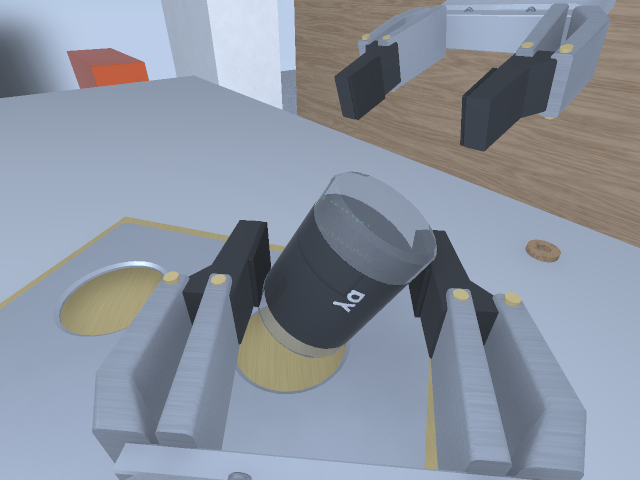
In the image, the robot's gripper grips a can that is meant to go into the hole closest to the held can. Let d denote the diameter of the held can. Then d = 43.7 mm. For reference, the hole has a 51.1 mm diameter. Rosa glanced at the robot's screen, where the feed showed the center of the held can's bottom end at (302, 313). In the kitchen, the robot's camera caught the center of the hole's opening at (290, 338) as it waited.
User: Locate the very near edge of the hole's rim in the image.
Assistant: (291, 389)
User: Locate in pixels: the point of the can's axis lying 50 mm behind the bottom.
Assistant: (367, 235)
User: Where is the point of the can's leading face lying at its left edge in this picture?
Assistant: (259, 301)
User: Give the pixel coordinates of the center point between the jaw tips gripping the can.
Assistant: (339, 248)
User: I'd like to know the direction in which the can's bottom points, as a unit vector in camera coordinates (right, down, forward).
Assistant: [-0.49, 0.67, 0.55]
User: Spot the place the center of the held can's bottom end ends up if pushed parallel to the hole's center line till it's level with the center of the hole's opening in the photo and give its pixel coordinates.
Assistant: (302, 337)
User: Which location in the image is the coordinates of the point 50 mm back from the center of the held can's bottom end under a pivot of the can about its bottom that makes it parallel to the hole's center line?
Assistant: (299, 214)
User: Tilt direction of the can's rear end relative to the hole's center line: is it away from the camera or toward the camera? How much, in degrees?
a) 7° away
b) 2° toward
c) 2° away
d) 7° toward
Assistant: d
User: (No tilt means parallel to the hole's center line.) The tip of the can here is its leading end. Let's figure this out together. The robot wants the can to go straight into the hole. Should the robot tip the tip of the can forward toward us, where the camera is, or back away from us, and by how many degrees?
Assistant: Forward toward us, 7 degrees.
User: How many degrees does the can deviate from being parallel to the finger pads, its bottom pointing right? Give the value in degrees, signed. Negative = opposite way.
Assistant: -29
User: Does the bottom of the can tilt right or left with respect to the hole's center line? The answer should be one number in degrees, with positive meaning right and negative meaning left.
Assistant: -28
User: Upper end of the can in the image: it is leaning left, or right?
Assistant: right
